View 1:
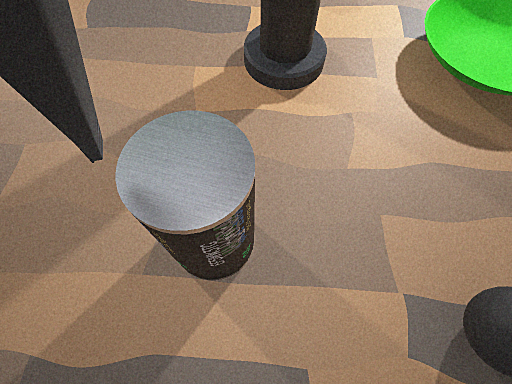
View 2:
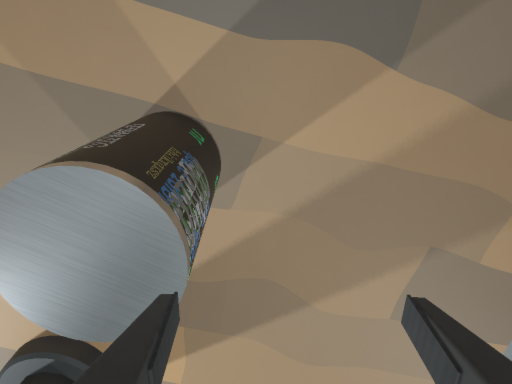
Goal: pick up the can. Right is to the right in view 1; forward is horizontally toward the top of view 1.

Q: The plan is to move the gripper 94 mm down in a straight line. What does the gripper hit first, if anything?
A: The can
